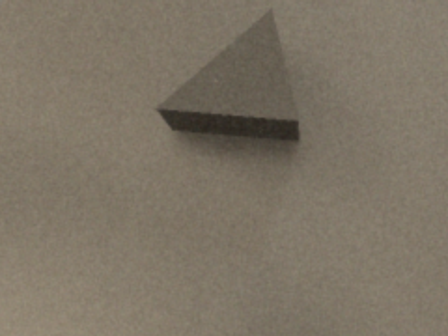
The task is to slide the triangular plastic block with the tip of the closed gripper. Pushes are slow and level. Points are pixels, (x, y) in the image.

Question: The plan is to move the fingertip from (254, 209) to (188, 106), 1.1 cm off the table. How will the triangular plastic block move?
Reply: It slides, and turns clockwise by about 25° (seen from above).
